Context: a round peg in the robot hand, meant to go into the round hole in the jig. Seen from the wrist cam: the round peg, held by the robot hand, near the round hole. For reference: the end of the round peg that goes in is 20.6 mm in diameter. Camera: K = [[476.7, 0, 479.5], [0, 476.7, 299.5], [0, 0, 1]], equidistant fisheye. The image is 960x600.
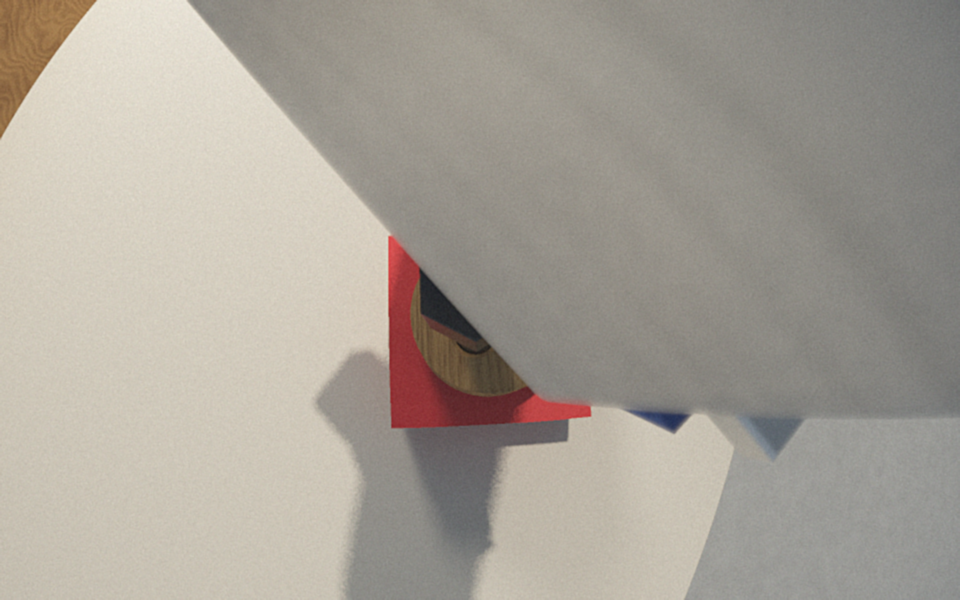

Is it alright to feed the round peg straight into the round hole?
Not yet. Tilt the round peg's tail end 3° right and 3° up in the image, pivoting on its bottom. Then slide it straight in.
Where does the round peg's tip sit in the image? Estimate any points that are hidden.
(475, 330)
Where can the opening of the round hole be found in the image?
(475, 333)
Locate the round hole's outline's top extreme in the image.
(475, 313)
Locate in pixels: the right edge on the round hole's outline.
(496, 333)
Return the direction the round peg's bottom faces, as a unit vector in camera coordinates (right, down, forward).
[0.00, 0.20, 0.98]
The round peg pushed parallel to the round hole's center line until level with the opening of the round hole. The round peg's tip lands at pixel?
(475, 333)
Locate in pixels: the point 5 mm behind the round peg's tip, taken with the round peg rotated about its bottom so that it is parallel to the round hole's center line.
(476, 329)
